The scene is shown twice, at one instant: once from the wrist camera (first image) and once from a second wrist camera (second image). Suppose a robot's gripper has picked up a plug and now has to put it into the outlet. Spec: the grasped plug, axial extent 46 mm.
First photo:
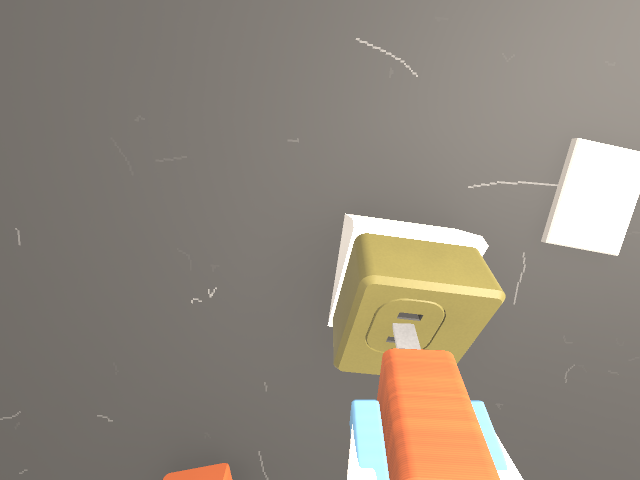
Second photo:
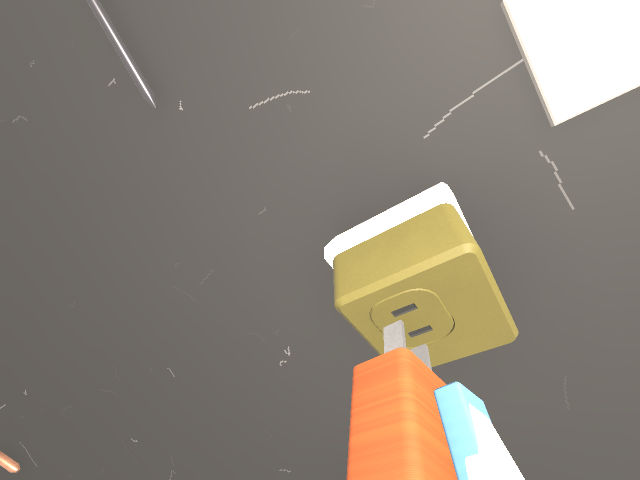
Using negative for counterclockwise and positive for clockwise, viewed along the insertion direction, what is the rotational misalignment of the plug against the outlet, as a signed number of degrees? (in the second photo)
-10°
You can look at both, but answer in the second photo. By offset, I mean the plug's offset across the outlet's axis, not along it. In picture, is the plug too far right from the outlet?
No
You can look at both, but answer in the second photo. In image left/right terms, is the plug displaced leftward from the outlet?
Yes
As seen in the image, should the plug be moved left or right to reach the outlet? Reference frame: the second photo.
Right
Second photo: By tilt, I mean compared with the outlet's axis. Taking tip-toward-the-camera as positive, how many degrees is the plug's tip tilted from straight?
-6 degrees
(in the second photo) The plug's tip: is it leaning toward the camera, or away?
away
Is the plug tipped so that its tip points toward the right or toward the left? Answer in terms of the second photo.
Its tip points toward the right.
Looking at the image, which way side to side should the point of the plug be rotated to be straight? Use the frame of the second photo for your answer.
Left
